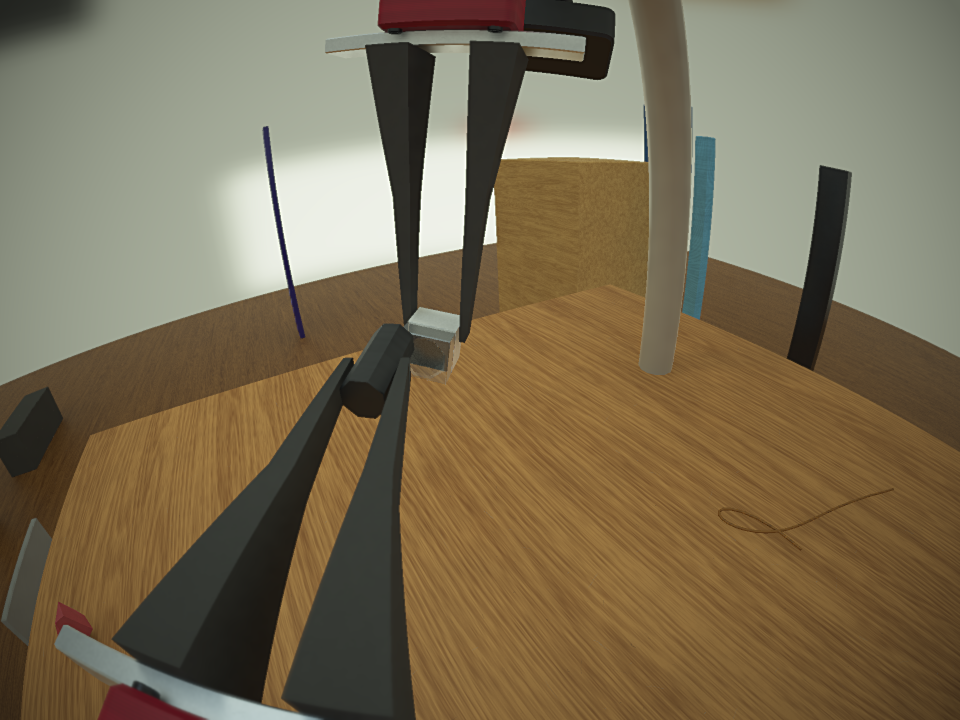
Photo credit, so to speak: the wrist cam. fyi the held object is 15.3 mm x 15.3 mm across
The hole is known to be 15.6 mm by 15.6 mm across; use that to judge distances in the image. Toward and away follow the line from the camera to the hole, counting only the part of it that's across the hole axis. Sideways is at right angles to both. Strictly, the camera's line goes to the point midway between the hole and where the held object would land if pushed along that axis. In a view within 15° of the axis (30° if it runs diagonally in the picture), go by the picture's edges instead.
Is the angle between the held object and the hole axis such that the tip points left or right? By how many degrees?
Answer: left, 5 deg

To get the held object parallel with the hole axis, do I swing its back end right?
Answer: no

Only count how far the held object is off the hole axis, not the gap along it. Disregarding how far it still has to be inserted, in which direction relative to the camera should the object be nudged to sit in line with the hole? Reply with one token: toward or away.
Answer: away

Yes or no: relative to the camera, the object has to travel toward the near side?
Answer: No

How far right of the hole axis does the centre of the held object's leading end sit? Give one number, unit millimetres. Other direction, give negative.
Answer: -12.9

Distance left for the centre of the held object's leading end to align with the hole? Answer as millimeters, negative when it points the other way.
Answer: -12.9
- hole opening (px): (423, 358)
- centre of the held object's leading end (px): (394, 340)
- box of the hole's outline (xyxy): [404, 339, 443, 376]
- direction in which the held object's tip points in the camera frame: [0.13, -0.56, 0.82]
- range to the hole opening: 16.7 cm
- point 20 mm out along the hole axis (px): (405, 386)
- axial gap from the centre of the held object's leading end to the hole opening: 3.6 mm
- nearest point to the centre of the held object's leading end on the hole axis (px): (420, 363)
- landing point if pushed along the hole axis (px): (397, 336)
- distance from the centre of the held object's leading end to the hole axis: 13.0 mm
